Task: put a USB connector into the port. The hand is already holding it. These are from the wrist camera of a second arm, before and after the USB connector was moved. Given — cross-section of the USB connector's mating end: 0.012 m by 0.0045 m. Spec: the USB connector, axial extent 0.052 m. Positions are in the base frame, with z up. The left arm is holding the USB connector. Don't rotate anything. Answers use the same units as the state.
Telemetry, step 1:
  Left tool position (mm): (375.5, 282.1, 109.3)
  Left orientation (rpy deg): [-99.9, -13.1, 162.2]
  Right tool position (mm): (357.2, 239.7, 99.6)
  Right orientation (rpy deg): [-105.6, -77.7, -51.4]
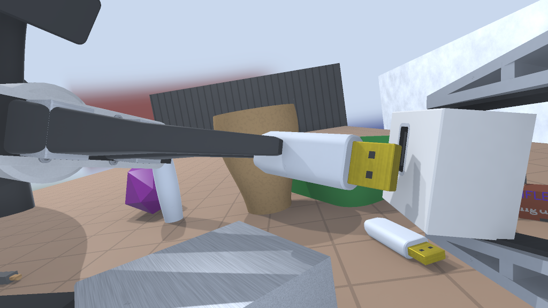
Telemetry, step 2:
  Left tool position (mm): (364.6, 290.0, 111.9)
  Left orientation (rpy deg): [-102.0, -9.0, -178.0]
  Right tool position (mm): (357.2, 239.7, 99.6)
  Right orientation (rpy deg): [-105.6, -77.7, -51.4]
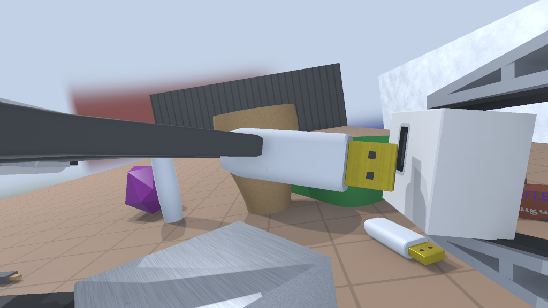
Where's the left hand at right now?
(364.6, 290.0, 111.9)
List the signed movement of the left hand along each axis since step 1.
(-10.9, 7.9, 2.6)
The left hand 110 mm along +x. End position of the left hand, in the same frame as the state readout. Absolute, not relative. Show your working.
Now at (364.6, 290.0, 111.9)
Move by (110.0, 0.0, 0.0)
x: 364.6 + 110.0 = 474.6
y: 290.0 + 0.0 = 290.0
z: 111.9 + 0.0 = 111.9
So: (474.6, 290.0, 111.9)
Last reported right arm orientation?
[-105.6, -77.7, -51.4]
